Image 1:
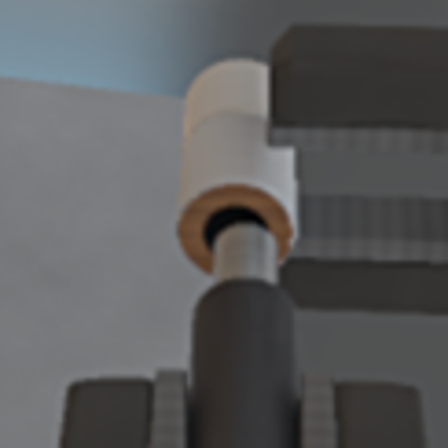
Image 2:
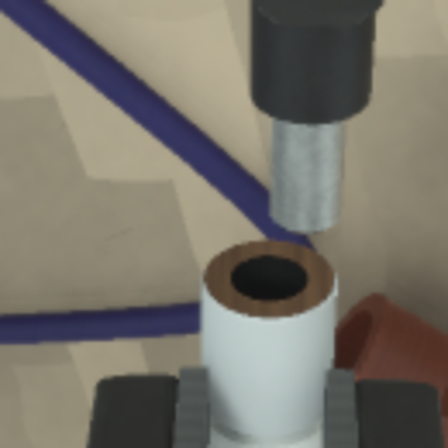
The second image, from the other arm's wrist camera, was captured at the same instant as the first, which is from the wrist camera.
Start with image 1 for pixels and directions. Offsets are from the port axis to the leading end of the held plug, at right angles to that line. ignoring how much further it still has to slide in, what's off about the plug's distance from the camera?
it's too close
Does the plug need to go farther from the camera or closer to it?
Farther from the camera, by 2.7 mm.
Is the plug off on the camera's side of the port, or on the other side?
the camera's side
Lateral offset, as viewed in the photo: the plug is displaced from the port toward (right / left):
Right
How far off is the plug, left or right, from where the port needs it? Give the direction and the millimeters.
1.0 mm right
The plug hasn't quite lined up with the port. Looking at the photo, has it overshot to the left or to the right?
It has overshot to the right.
